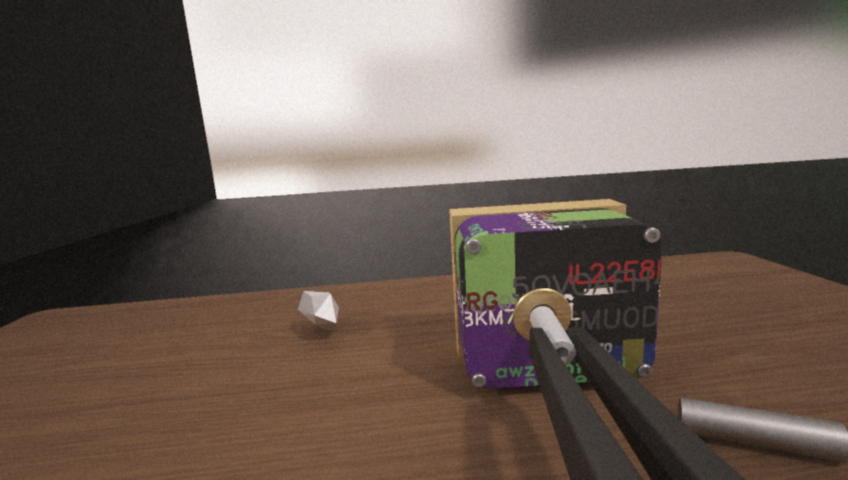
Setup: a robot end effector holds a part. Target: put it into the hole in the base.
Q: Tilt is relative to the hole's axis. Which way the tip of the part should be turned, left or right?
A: It should be turned to the left.
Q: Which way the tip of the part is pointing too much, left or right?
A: It points too much to the right.
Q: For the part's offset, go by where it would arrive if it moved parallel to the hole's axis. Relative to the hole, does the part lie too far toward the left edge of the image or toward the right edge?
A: It lies too far toward the left edge.
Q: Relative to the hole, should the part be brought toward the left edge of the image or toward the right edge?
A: It should be brought toward the right edge.
